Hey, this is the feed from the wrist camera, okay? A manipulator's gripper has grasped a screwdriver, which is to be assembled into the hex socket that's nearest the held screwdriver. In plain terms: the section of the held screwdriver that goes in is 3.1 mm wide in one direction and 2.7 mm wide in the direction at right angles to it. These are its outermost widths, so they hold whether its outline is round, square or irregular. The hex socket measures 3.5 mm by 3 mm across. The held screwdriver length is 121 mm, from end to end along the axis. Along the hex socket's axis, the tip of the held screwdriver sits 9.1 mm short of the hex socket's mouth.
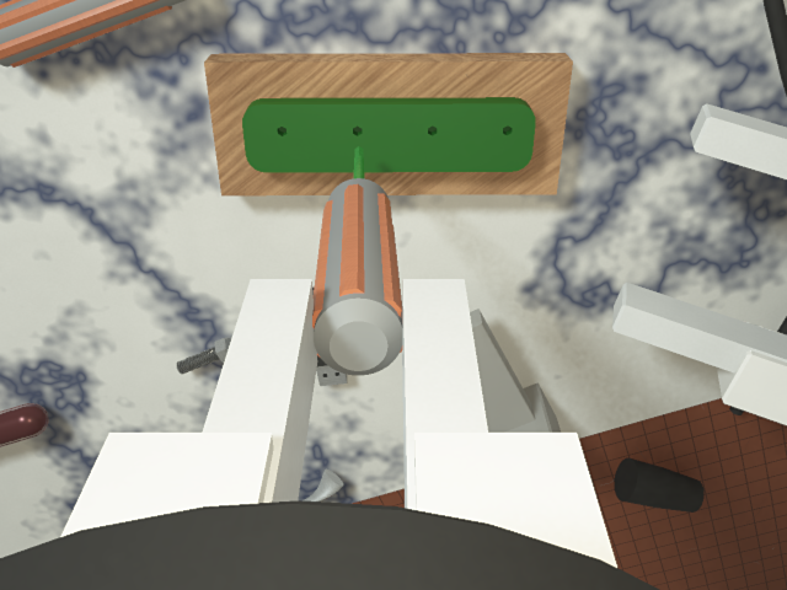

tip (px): (359, 150)
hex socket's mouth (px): (357, 131)
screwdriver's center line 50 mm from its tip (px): (358, 205)
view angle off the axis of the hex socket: 19°
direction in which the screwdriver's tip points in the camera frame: [-0.04, -0.46, 0.88]
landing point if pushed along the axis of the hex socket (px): (359, 141)
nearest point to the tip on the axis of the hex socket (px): (356, 140)
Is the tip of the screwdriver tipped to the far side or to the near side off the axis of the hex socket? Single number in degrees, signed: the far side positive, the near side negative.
4
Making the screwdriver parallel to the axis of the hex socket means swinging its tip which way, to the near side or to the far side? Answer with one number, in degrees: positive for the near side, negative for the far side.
4
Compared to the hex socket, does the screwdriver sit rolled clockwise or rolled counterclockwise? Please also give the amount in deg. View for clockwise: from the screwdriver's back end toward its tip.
Unclear from this view: probably between 25° clockwise and 7° counterclockwise. A closer look or another angle would help.
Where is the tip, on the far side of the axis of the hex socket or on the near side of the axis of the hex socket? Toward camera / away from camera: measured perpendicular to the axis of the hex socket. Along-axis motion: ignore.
far side
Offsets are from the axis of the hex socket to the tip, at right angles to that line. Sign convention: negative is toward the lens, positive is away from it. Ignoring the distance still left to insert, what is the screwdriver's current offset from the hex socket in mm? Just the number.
3
